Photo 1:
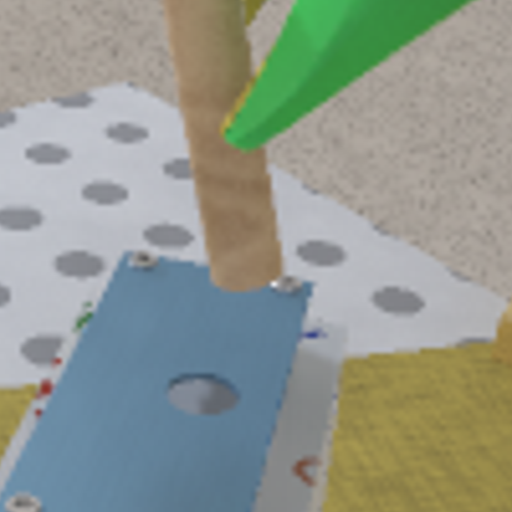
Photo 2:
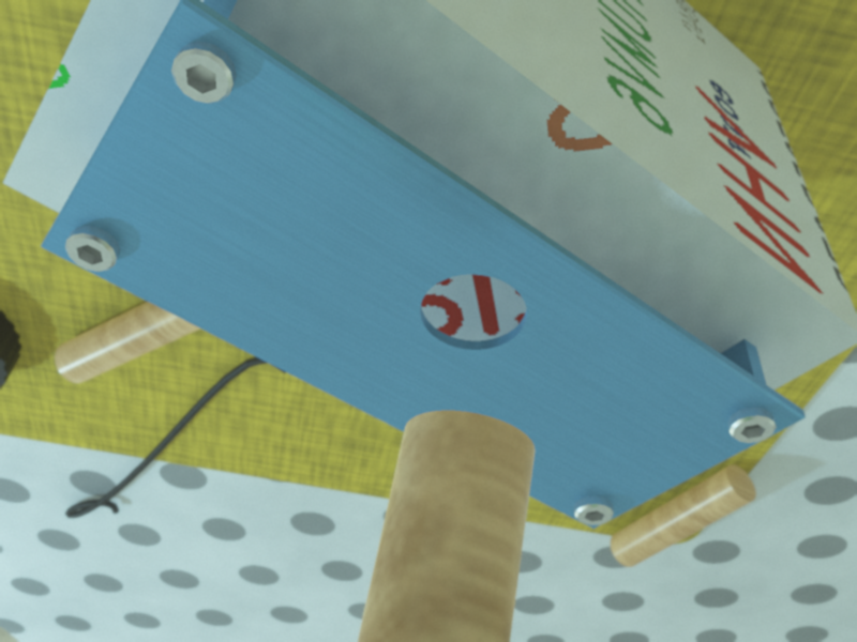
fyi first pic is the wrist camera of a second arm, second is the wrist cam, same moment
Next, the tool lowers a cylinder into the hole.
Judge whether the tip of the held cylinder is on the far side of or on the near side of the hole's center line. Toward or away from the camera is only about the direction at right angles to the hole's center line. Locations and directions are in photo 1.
far side
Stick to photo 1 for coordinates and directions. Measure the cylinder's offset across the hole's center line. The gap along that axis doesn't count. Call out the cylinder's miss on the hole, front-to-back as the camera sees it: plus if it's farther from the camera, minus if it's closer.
+3.3 mm
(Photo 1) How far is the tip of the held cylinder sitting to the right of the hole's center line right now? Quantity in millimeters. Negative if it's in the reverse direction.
6.3
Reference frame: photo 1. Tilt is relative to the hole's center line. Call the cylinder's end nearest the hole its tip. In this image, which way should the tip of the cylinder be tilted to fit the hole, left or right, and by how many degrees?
Left, 13 degrees
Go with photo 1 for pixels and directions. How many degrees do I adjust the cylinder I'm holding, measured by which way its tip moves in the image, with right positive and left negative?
-13°
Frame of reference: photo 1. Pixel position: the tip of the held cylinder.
(247, 271)
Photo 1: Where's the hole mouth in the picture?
(202, 393)
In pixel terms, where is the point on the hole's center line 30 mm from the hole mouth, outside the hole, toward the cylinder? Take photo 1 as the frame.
(214, 258)
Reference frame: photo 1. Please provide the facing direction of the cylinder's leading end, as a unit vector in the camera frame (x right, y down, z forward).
[0.13, 0.90, 0.42]
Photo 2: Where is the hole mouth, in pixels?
(473, 313)
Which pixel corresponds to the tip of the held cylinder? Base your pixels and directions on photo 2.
(469, 441)
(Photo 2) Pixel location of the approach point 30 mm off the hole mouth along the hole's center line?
(463, 510)
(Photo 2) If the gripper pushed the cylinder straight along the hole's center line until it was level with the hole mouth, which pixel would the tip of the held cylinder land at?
(477, 274)
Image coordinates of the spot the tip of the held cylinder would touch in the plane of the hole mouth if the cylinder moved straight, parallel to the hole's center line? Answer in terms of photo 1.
(235, 387)
